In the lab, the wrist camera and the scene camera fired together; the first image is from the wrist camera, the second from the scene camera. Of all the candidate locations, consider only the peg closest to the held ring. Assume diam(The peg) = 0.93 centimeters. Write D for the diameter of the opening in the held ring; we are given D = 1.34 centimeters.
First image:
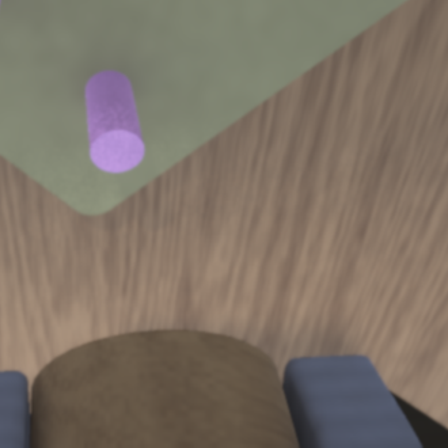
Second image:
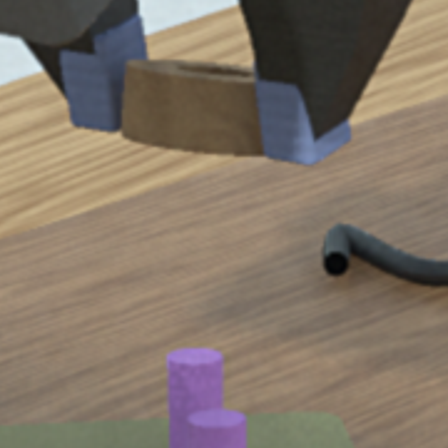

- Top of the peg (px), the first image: (117, 151)
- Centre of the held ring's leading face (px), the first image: (153, 386)
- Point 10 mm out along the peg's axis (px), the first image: (123, 194)
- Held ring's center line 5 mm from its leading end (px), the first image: (159, 434)
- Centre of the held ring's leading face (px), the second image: (210, 144)
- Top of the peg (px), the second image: (194, 356)
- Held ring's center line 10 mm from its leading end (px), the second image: (215, 82)
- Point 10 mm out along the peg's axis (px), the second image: (193, 298)
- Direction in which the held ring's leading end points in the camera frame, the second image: [-0.10, 0.95, 0.29]
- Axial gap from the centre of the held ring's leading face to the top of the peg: 34.3 mm
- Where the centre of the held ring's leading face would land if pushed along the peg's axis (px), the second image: (215, 344)
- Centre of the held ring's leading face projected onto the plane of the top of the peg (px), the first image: (123, 184)
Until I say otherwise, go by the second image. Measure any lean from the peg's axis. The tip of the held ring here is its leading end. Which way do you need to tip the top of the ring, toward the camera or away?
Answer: toward
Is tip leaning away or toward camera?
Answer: toward
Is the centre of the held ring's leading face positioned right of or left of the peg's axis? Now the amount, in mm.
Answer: Right, 3.5 mm
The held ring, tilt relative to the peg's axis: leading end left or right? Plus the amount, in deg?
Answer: Left, 6°
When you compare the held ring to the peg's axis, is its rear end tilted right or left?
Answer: Right
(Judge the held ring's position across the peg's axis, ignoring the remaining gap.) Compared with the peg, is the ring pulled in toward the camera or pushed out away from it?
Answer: Pushed out
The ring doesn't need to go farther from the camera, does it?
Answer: No, it doesn't.
